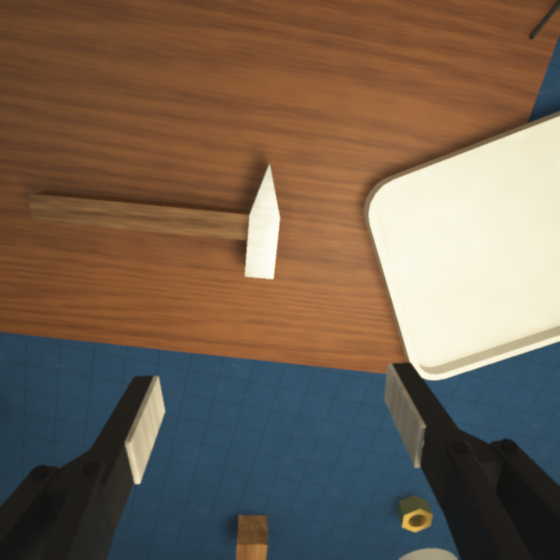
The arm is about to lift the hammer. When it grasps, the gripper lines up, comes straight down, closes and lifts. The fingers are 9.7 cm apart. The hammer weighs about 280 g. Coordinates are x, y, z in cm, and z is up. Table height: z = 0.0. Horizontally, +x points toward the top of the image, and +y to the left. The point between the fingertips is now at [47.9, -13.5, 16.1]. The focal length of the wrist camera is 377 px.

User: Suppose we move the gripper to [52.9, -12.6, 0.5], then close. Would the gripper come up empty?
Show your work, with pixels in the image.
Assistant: Open fingertips: [193, 207] and [319, 202]
Their height above the table: 0.5 cm
Way in: a finger hits the hammer at [190, 209].
Answer: Yes.

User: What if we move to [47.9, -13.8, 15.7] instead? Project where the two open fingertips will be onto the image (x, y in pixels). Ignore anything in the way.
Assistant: [172, 386] and [389, 375]

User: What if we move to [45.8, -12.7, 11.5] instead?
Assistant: [173, 370] and [343, 361]

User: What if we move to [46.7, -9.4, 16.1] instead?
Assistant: [71, 418] and [292, 406]

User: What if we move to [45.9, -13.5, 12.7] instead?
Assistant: [182, 381] and [362, 372]
